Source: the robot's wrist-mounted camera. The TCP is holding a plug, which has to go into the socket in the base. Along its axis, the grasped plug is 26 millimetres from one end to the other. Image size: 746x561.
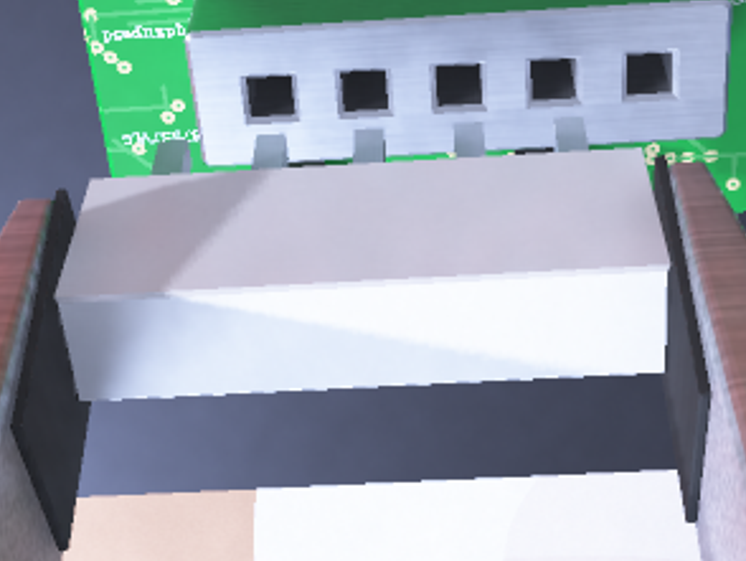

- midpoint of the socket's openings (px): (459, 87)
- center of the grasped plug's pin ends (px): (370, 141)
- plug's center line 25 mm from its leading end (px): (364, 330)
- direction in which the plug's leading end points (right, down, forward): [0.02, -0.51, 0.86]
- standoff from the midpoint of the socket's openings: 6.5 mm
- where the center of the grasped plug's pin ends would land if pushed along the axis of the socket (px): (371, 101)
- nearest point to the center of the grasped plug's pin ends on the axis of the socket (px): (461, 127)
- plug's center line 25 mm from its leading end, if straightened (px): (364, 330)
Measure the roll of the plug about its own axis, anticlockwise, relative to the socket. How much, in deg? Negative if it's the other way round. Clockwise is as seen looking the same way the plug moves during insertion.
0.0
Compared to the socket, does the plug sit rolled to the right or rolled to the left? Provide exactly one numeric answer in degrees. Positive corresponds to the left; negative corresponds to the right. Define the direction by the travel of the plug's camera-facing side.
0.0
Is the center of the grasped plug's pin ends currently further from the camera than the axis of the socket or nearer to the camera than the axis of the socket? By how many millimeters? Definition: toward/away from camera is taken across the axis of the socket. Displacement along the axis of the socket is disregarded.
further, 1.2 mm
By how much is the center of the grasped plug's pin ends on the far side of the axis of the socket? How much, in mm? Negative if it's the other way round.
1.2
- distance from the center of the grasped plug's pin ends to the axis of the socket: 7.5 mm
